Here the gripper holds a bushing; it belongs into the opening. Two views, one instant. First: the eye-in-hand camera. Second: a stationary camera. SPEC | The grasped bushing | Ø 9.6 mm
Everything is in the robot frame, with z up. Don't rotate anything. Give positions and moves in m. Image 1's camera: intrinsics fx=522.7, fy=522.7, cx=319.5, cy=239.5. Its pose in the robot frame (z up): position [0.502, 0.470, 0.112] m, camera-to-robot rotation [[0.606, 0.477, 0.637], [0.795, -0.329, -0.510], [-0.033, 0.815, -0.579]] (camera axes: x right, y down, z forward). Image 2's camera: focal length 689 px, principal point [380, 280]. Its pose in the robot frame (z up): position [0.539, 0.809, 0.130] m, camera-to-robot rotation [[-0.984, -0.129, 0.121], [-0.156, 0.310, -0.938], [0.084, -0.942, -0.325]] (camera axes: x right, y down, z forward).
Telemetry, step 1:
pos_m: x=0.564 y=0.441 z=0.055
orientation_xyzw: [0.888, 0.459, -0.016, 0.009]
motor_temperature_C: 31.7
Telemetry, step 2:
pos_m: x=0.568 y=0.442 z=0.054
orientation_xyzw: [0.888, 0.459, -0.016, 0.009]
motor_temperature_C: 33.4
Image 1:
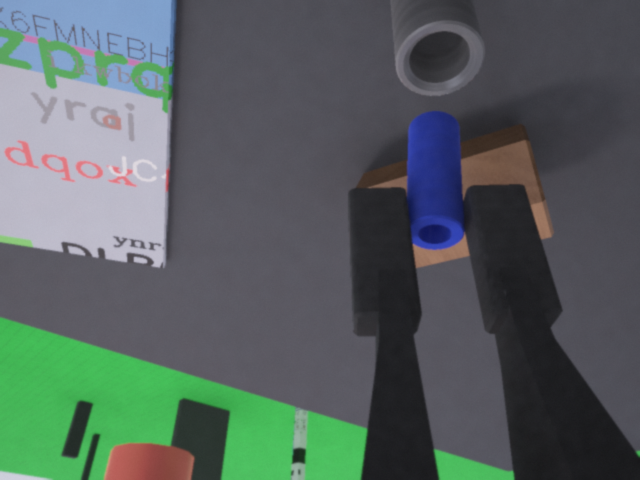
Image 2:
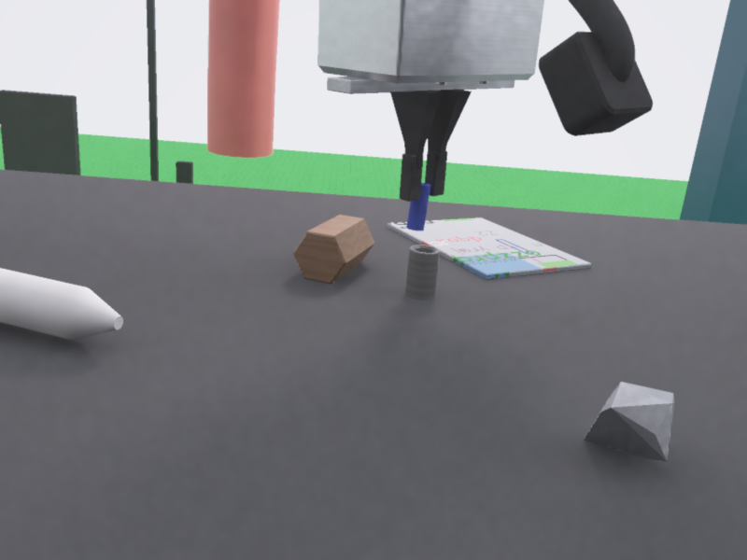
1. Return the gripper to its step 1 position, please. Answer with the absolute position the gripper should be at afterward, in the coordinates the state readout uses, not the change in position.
x=0.564 y=0.441 z=0.055

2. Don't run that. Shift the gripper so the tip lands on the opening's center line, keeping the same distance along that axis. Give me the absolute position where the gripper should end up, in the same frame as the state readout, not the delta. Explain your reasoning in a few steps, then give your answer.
Now at x=0.568 y=0.442 z=0.054
Move by x=-0.007 y=0.006 z=0.000
x: 0.568 - 0.007 = 0.561
y: 0.442 + 0.006 = 0.448
z: 0.054 + 0.000 = 0.054
Answer: x=0.561 y=0.448 z=0.054
